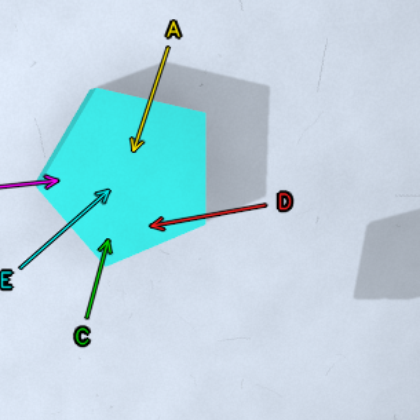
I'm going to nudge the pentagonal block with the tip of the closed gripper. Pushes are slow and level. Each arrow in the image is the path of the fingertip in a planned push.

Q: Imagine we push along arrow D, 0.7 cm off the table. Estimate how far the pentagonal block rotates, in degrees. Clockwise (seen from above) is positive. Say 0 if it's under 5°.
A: 25
